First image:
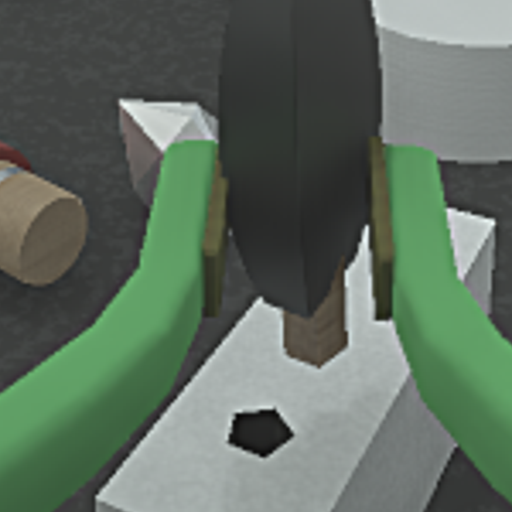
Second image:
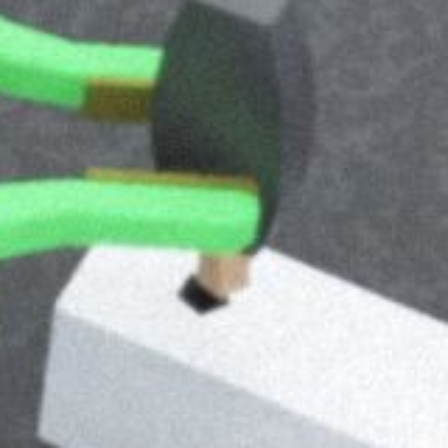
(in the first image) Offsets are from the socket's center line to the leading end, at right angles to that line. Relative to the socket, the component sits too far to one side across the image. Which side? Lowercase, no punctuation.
right

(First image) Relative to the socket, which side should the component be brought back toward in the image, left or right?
Left

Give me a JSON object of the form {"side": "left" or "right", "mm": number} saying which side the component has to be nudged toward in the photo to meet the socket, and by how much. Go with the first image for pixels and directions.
{"side": "left", "mm": 5}

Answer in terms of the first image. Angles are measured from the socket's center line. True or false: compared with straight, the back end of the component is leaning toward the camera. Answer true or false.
true

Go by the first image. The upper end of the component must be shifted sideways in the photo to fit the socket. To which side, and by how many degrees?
Right, 4°

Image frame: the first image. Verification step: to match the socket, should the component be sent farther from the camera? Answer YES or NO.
NO

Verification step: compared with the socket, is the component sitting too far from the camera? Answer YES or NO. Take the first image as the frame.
YES
